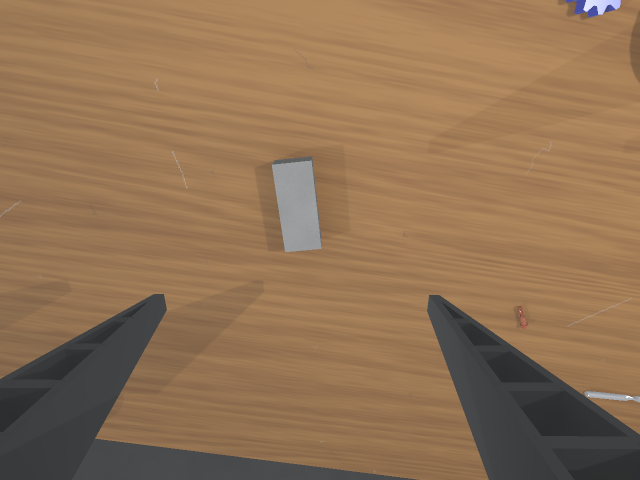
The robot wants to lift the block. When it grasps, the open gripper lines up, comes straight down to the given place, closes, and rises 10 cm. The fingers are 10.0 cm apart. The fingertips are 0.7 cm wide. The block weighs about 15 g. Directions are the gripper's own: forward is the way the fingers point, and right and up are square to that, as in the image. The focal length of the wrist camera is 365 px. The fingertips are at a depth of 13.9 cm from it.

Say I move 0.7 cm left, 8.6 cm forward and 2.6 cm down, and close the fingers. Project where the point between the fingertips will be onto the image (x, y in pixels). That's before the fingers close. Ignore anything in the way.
(295, 263)

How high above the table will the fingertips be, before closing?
0.9 cm

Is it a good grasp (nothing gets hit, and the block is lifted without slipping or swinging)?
No.
